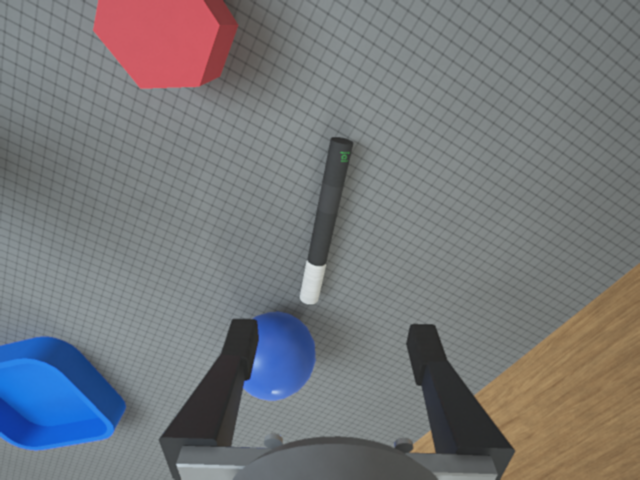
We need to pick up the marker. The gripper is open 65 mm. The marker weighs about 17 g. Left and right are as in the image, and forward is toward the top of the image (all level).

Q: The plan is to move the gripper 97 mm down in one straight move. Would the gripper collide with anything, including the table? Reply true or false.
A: false

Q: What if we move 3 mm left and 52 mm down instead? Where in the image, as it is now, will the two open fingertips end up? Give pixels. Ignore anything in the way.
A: [267, 262] and [384, 266]

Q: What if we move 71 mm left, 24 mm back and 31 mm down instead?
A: [142, 317] and [260, 321]

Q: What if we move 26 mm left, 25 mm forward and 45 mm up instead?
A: [136, 376] and [356, 383]

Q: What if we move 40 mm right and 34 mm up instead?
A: [354, 401] and [538, 407]
